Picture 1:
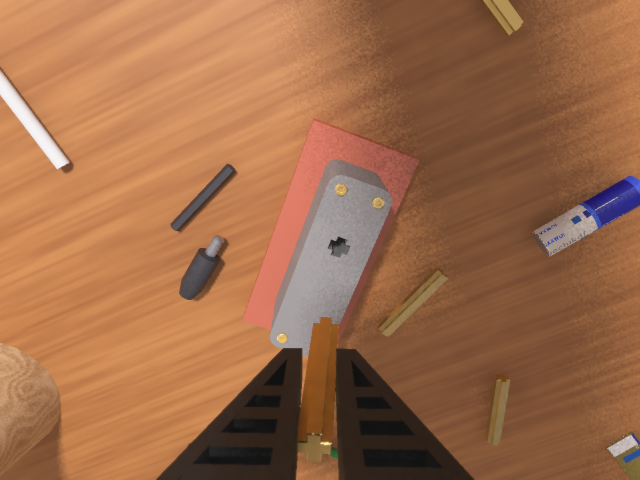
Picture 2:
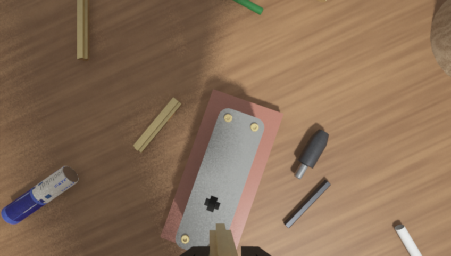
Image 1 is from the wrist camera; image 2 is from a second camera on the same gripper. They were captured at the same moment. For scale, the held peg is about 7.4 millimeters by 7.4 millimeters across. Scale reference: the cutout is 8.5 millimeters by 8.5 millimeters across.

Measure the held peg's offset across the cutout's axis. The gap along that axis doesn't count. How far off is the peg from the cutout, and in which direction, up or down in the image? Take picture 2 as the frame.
2.9 mm up

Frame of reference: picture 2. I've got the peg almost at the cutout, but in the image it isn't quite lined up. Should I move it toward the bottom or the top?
bottom

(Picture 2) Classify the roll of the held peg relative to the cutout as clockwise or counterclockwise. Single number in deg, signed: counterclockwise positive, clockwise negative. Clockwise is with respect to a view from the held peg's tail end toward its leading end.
20

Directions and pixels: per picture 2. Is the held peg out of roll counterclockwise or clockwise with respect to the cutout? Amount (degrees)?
counterclockwise, 20 deg

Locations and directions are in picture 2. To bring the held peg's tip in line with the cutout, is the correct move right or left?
left

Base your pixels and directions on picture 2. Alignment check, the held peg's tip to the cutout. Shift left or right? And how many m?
left, 0.0069 m

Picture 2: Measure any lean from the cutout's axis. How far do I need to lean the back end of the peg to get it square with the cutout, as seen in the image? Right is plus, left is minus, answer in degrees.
-5°

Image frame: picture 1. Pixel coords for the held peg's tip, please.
(326, 327)

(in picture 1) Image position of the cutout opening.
(339, 247)

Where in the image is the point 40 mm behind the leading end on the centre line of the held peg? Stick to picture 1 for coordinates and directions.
(315, 432)

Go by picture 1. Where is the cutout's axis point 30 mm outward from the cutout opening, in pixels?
(343, 279)

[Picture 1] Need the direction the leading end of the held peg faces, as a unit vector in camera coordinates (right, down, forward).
[0.07, -0.38, 0.92]

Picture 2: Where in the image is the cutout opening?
(212, 203)

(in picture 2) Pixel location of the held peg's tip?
(220, 234)

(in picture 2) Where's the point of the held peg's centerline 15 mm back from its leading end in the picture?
(222, 250)

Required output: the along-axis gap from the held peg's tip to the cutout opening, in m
0.0566 m

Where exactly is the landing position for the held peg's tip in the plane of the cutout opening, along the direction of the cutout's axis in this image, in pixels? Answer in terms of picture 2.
(224, 198)

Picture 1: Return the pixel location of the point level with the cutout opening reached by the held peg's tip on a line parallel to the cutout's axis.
(321, 254)
